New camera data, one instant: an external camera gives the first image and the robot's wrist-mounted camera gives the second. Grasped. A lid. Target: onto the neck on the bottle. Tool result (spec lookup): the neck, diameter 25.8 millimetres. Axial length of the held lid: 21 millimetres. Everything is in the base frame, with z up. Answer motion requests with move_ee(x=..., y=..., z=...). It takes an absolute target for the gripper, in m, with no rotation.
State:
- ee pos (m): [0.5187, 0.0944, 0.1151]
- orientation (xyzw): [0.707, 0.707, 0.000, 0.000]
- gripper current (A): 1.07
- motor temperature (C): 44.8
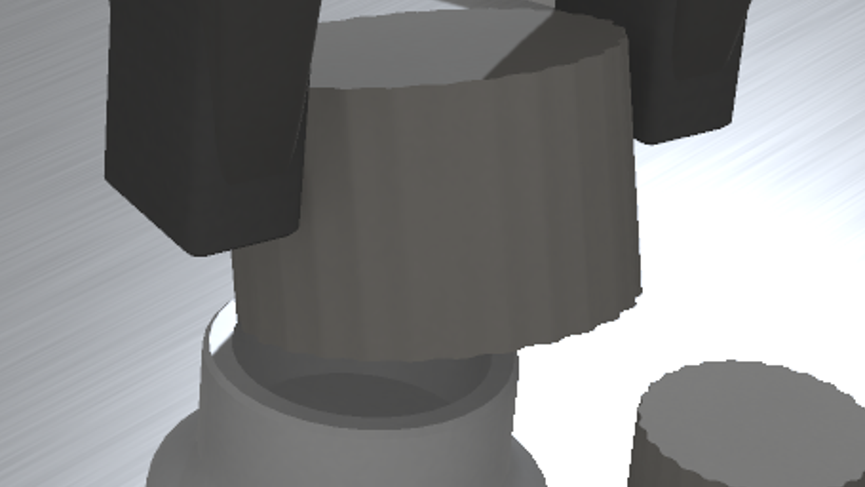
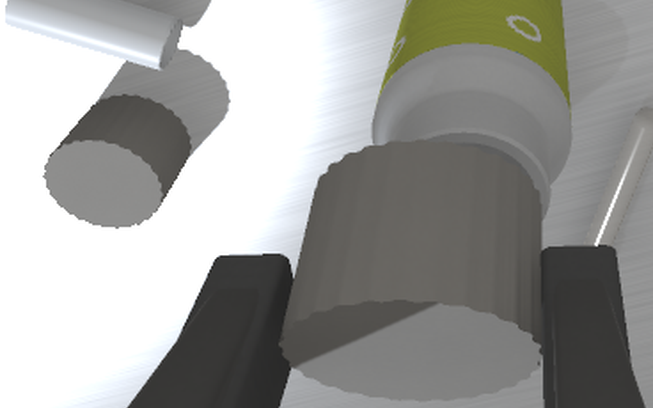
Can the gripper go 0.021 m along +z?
move_ee(x=0.5187, y=0.0944, z=0.1361)
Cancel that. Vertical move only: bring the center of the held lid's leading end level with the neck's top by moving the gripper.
move_ee(x=0.5187, y=0.0944, z=0.1103)
